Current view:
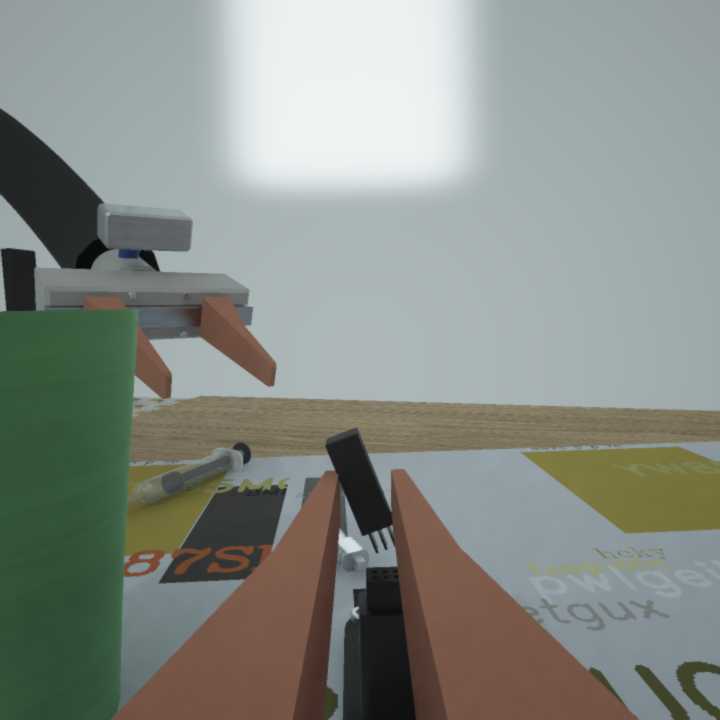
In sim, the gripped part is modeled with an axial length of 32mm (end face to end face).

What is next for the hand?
Swing the gripped part's rear end 20° right, pivoting on its lower end. Move the gripped part 10.8 mm closer to the camera. Then guide it straight in.

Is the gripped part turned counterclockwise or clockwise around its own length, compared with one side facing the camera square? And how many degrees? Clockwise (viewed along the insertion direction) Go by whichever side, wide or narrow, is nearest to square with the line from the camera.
clockwise, 8°

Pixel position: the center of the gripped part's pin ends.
(386, 546)

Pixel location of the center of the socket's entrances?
(385, 574)

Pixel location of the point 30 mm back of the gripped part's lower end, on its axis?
(344, 442)

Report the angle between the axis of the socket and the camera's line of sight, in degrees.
61°

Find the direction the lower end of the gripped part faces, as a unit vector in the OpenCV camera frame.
[0.37, 0.92, 0.10]

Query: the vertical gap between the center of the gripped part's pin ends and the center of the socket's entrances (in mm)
1.6 mm

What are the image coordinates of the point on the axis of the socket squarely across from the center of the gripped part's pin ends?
(385, 567)

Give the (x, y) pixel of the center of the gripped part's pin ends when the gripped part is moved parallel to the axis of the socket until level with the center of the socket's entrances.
(386, 552)
